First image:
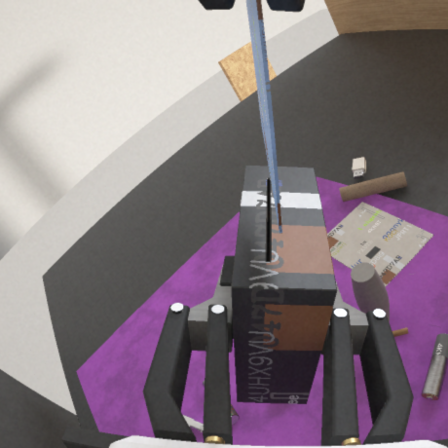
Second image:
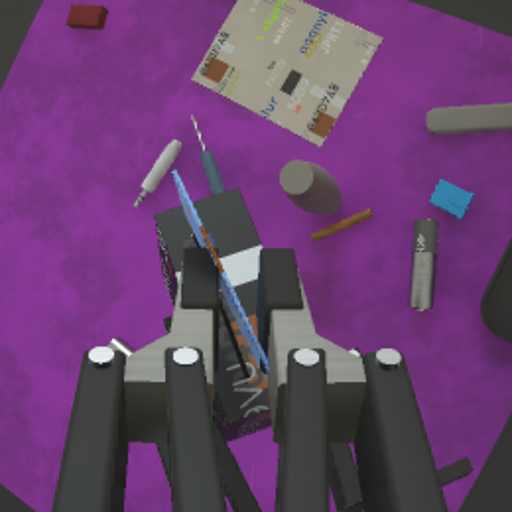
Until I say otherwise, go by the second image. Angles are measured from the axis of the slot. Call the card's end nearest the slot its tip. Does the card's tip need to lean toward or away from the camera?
It needs to lean toward the camera.
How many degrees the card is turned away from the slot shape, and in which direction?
6° counterclockwise
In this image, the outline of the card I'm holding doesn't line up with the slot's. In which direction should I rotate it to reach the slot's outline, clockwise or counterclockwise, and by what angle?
Clockwise, 6°.
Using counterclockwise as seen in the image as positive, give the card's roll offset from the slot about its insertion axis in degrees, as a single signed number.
6
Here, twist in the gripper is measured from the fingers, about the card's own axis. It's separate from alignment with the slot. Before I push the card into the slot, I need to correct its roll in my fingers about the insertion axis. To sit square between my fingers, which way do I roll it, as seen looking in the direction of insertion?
Clockwise
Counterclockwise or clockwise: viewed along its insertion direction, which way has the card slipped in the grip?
It has slipped counterclockwise in the grip.
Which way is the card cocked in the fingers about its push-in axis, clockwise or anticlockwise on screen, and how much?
anticlockwise, 26°
